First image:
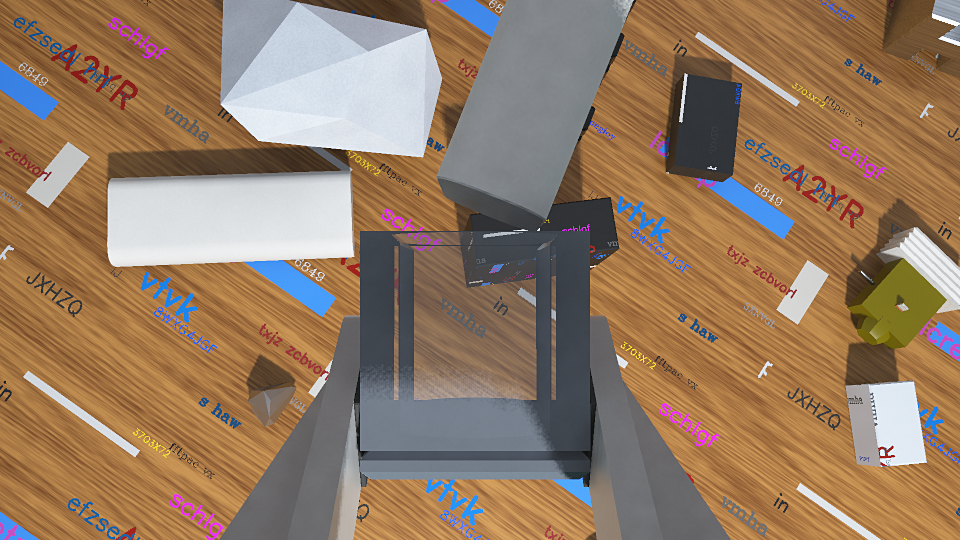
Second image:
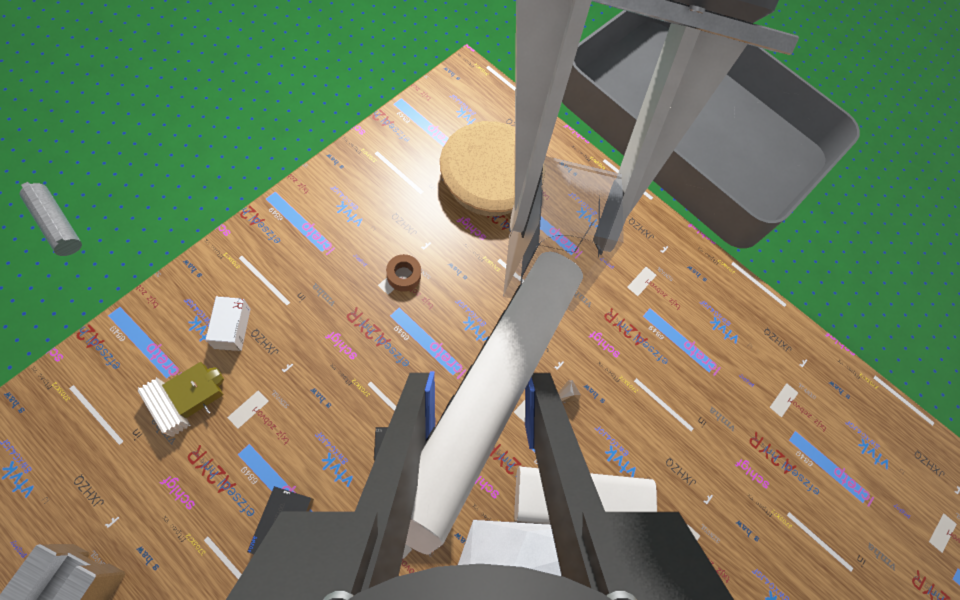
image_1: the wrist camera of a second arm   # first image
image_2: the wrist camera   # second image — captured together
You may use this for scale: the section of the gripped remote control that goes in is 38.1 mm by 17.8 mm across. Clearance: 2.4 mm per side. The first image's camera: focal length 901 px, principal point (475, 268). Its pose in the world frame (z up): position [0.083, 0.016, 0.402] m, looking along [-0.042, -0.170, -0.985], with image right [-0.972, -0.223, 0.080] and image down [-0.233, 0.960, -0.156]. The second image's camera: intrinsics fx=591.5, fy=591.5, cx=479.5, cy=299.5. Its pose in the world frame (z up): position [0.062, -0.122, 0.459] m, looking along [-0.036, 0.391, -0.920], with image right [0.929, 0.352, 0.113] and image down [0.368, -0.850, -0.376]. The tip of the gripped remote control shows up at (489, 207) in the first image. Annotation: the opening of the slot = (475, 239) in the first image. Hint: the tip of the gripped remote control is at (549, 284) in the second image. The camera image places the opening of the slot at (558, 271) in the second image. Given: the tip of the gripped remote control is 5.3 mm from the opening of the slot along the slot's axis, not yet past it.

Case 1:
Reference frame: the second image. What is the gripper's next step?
Tilt the gripped remote control's rear end 21° right and 6° to the far side, pivoting on its tip. Shift the gripped remote control 3 mm right. Then push it straight in.

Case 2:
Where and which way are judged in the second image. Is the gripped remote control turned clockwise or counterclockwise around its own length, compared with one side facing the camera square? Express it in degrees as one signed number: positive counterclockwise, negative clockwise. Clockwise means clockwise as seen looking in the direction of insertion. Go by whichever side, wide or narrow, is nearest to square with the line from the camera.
-2

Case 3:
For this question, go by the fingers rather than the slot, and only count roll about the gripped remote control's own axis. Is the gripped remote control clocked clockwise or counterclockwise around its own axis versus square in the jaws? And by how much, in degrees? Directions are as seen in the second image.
clockwise, 14°

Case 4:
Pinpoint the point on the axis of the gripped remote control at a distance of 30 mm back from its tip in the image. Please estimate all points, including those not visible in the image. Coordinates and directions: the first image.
(557, 38)

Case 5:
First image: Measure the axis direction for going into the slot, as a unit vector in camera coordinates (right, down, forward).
[0.00, 1.00, -0.01]

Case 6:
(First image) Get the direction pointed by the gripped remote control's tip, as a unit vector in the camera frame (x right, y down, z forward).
[-0.37, 0.93, -0.02]

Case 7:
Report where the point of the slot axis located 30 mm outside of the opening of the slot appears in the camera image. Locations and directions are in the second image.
(554, 341)

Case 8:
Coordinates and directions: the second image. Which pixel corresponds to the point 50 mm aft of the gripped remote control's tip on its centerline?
(490, 389)

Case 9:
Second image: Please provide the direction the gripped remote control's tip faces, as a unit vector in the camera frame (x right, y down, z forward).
[0.46, -0.72, 0.52]

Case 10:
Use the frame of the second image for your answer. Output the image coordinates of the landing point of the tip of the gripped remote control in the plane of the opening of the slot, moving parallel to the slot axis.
(550, 272)

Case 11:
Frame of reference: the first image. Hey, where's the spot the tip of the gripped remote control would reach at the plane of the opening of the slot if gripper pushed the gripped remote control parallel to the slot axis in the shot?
(489, 240)

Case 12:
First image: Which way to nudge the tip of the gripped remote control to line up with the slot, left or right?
left

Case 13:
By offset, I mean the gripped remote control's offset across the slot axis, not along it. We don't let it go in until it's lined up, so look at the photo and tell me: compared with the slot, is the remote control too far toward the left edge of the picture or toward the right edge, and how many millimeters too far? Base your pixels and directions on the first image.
Toward the right edge, 2 mm
